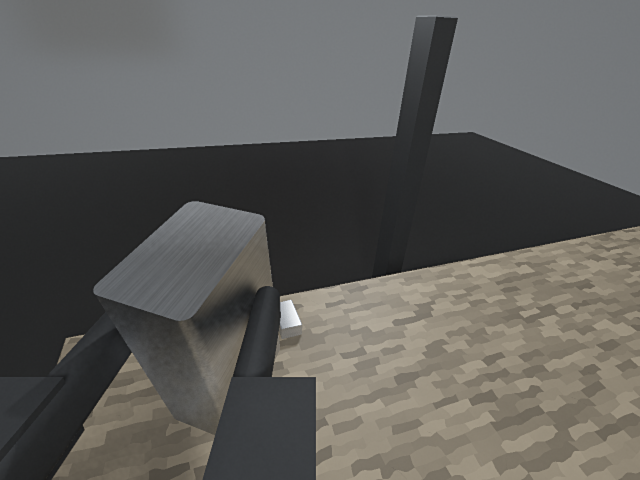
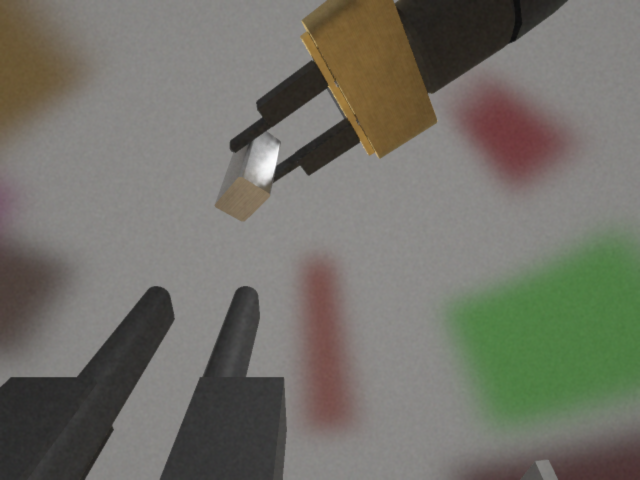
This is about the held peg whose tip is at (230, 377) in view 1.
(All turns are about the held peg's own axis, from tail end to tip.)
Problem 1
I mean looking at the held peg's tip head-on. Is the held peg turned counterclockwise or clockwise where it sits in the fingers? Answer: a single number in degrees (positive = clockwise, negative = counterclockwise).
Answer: -19

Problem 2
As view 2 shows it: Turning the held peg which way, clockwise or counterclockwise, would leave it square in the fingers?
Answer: clockwise

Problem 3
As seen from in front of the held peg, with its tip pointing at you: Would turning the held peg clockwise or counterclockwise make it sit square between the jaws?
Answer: clockwise

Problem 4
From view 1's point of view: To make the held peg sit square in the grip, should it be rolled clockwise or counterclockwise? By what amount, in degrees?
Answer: counterclockwise, 19°
